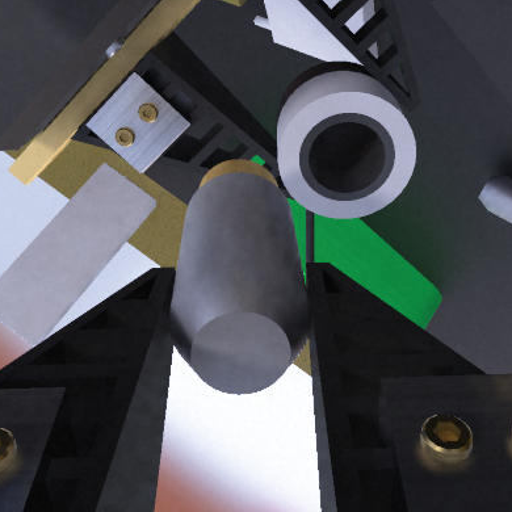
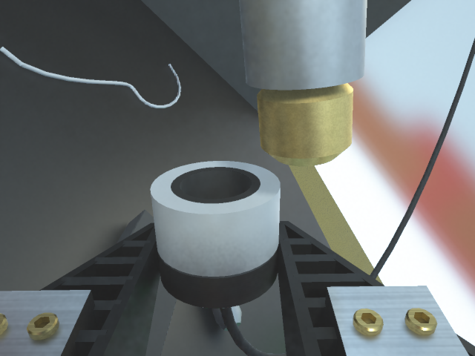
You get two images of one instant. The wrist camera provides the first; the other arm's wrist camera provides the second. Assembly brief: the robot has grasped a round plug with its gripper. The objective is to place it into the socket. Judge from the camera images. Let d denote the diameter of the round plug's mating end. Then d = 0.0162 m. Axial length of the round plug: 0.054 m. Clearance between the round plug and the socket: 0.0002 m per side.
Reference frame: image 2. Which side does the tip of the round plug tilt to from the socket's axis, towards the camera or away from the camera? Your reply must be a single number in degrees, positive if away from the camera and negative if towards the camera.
+1

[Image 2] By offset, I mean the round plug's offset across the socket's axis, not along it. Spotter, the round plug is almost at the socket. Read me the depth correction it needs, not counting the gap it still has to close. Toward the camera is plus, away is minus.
-13.9 mm

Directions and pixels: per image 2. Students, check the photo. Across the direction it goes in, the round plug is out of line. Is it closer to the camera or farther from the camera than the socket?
Closer

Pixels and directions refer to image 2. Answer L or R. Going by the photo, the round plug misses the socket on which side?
R

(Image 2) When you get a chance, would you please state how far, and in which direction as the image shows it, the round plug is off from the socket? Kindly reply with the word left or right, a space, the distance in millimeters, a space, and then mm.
right 18.4 mm

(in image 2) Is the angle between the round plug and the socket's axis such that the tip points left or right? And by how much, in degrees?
5° right

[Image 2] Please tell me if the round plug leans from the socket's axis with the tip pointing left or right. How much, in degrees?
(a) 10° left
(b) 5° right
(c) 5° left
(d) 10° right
b

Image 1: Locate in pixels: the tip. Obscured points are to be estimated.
(238, 193)

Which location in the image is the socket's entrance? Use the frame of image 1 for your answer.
(347, 158)

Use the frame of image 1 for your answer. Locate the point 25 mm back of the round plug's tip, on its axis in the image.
(239, 250)

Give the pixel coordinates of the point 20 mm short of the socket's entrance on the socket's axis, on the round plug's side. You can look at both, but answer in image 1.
(358, 200)

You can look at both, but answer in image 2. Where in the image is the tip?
(305, 154)

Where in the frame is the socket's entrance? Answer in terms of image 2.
(215, 183)

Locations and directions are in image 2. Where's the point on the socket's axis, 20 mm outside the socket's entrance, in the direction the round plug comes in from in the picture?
(212, 97)

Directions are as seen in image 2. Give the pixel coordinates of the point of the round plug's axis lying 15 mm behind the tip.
(303, 71)

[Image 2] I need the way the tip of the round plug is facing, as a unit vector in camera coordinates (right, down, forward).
[0.10, 0.91, 0.41]

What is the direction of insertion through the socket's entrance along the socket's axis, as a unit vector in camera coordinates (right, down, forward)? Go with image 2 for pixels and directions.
[0.02, 0.92, 0.39]

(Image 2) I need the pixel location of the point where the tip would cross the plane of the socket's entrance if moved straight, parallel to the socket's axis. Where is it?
(302, 212)

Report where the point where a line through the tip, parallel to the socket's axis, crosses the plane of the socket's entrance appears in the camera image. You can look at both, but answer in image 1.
(240, 168)
